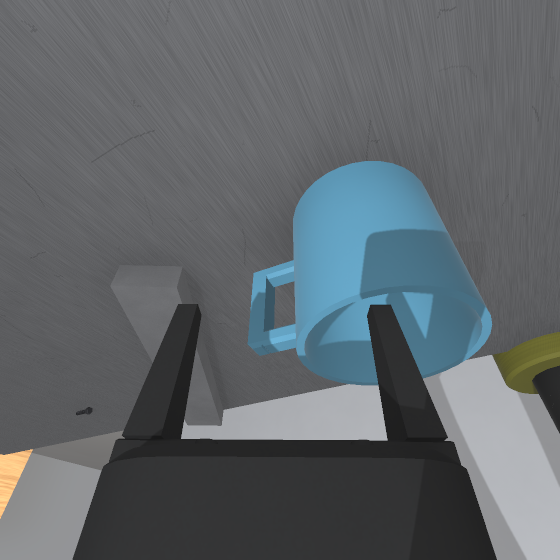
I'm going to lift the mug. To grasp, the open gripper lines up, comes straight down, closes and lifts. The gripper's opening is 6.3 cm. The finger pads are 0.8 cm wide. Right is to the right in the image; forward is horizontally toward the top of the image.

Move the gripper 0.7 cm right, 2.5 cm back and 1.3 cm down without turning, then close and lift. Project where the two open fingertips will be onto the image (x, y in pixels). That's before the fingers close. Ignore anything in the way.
(230, 319) and (369, 319)

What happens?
It's held firmly, and lifts cleanly.

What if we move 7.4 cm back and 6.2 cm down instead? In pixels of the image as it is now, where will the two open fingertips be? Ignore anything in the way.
(235, 301) and (330, 301)

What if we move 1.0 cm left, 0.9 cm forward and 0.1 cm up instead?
(165, 294) and (345, 294)

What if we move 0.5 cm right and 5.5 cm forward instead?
(179, 174) and (435, 173)

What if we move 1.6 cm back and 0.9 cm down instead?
(210, 314) and (357, 315)

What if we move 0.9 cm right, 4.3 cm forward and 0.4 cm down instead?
(206, 208) and (429, 208)

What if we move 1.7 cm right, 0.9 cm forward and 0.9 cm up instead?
(239, 314) and (429, 315)

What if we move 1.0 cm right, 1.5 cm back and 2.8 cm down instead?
(236, 280) and (372, 280)
